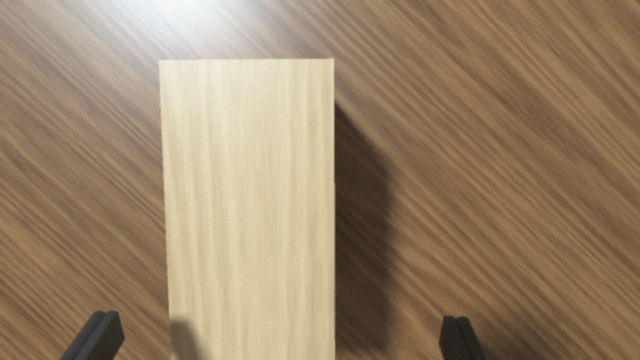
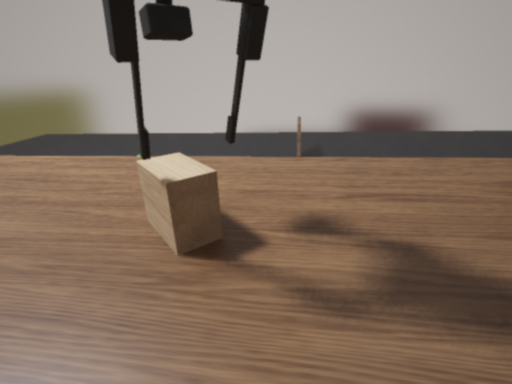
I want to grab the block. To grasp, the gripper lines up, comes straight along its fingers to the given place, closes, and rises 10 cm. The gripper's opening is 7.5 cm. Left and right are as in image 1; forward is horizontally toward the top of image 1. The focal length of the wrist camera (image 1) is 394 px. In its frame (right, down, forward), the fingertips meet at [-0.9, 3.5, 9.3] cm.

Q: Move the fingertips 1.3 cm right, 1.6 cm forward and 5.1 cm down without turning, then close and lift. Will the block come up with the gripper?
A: No.

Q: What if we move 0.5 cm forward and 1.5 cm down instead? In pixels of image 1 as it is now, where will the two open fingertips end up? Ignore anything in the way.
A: [148, 281] and [424, 286]
